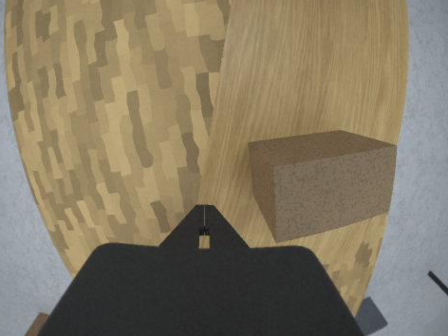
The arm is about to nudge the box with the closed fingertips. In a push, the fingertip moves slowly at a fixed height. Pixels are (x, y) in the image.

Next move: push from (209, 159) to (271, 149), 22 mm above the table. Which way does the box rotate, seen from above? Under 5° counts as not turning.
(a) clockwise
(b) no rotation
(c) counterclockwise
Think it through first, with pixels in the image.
In the image, it goes mostly right.
The center of mass is at (318, 174). Projected to the push's height, it's at (307, 167).
The push's line passes above the center of mass.
Pushing right, above the center of mass, turns it clockwise.
Answer: a
